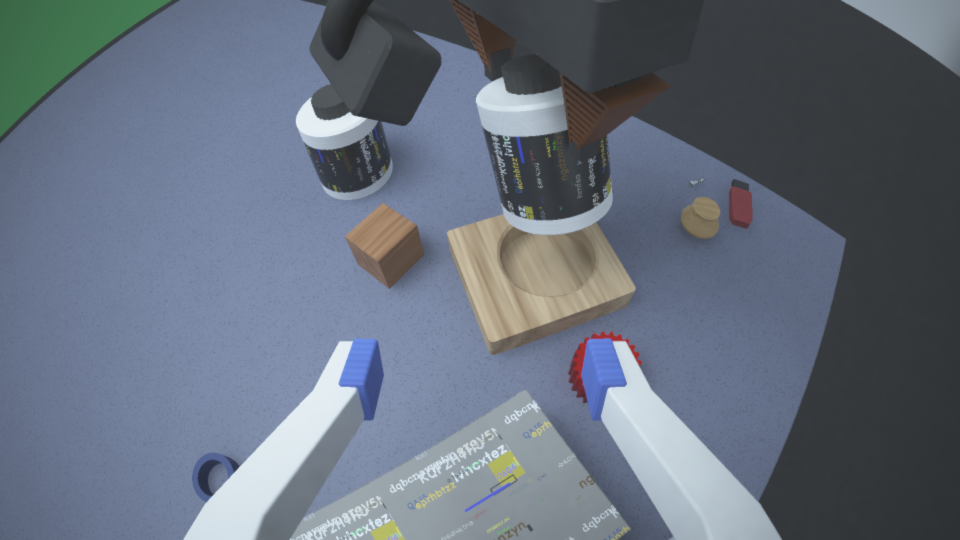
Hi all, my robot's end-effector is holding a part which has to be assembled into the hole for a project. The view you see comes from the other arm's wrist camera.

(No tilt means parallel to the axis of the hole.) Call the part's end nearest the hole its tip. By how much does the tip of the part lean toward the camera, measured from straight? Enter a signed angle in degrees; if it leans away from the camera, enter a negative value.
15°
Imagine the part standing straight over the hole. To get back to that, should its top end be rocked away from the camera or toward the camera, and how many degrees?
Toward the camera, 15 degrees.
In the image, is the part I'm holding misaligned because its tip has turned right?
Yes
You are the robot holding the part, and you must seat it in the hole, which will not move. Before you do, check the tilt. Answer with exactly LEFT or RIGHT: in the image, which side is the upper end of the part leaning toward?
LEFT
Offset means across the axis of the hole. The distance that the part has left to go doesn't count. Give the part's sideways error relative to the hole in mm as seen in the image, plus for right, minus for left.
+1.8 mm
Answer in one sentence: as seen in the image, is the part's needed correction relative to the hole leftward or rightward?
Its needed correction is leftward.
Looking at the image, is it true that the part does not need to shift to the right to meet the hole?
Yes
